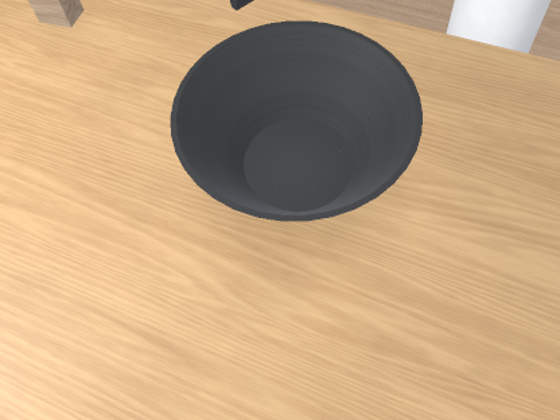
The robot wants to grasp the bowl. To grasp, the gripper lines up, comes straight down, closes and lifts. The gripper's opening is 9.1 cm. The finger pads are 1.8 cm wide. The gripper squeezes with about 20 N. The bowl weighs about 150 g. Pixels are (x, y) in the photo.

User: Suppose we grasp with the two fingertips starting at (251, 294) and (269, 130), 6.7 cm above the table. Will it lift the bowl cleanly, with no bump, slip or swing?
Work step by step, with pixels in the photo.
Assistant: Way in: clear.
Between the pads: nothing. They close 0.3 cm short of it.
Answer: No.
